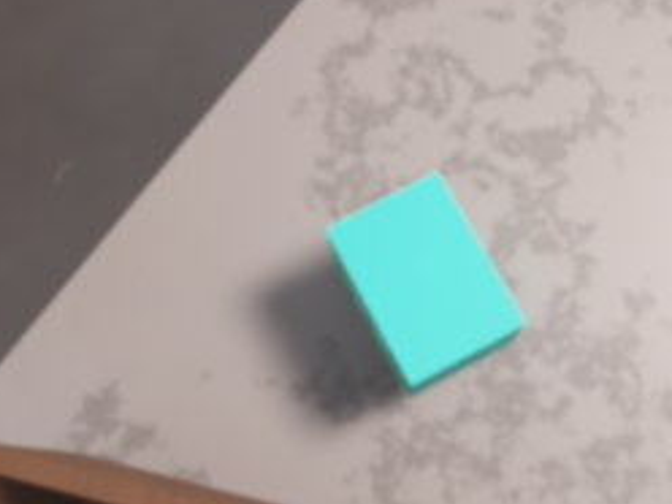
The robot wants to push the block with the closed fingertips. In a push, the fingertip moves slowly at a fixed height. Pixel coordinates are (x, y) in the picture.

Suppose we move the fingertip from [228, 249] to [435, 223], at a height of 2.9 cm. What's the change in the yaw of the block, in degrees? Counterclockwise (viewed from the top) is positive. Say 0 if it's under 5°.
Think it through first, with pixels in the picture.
In the picture, it goes mostly right.
The center of mass is at [423, 290]. Projected to the push's height, it's at [423, 283].
The push's line passes above the center of mass.
Pushing right, above the center of mass, turns it clockwise.
Answer: -47
